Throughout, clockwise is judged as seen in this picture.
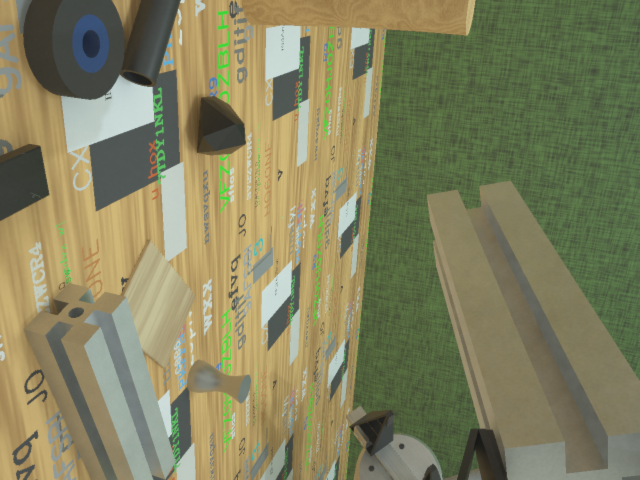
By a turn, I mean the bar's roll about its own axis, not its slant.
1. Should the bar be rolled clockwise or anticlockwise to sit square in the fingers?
clockwise
